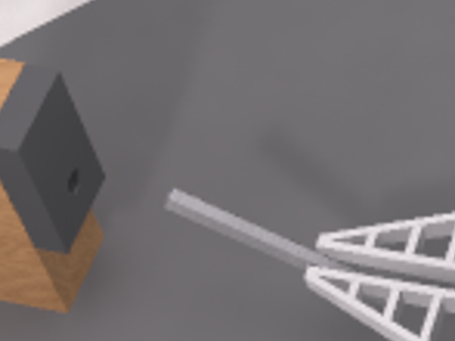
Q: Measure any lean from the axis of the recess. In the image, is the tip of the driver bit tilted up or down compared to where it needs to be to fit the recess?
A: up

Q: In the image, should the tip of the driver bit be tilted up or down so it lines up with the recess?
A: down

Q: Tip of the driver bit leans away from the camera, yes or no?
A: No

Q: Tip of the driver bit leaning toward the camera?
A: Yes
